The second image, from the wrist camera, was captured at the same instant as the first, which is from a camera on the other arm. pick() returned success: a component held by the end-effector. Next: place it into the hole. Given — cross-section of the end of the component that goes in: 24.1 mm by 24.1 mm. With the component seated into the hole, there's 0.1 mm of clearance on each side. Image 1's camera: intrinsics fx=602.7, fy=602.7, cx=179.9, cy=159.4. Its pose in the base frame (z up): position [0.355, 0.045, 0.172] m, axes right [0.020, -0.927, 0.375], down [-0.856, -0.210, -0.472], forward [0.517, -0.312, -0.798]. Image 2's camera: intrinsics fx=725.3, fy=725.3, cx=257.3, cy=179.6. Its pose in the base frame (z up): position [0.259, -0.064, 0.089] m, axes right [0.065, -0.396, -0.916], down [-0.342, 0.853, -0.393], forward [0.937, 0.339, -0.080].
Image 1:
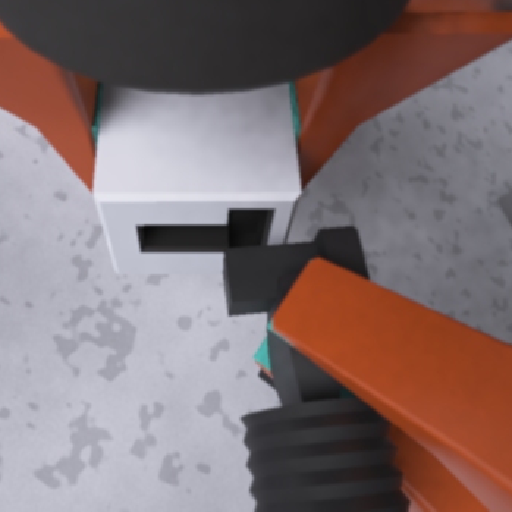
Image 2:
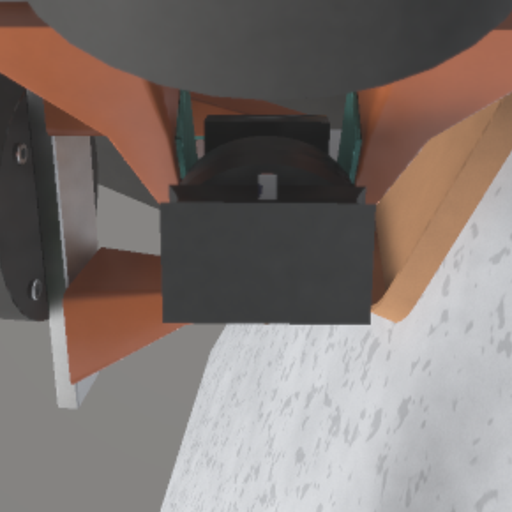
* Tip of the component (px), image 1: (282, 252)
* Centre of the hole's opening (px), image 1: (203, 239)
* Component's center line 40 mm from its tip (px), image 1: (323, 478)
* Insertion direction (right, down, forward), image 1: [0.01, -0.84, 0.54]
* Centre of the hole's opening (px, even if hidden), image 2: (264, 235)
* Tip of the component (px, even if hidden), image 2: (266, 171)
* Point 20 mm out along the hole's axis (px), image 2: (255, 277)
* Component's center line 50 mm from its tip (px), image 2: (266, 250)
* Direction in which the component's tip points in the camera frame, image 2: [0.01, -0.24, 0.97]
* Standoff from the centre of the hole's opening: 2.6 mm
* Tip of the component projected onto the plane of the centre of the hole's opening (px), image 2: (267, 167)
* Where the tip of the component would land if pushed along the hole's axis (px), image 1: (281, 240)

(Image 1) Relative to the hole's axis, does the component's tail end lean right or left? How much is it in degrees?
Right, 5.2°

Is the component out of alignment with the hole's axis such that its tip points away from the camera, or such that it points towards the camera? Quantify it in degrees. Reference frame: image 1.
Towards, 5.5°

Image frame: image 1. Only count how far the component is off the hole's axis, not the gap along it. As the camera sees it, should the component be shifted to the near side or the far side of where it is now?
the near side

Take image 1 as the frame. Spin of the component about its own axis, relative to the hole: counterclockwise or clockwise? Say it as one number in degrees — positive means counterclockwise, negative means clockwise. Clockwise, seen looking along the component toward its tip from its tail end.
0.2

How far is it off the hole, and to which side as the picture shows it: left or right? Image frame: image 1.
15.7 mm to the right

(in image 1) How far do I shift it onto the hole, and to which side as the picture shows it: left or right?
15.7 mm to the left

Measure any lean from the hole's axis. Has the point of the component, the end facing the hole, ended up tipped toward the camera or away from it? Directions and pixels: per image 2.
Away from it
